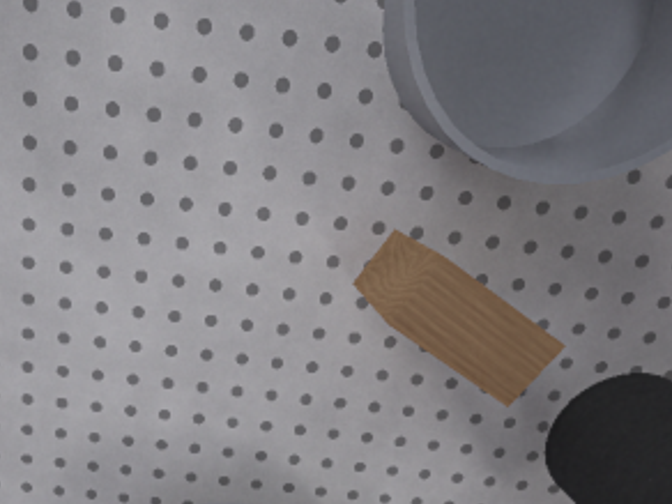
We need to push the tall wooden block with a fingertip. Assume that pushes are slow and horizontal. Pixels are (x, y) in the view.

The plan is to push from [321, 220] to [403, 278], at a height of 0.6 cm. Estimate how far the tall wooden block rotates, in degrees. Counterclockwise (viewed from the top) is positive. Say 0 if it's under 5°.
0

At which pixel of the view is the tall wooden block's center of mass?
[446, 311]

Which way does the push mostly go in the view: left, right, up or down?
right
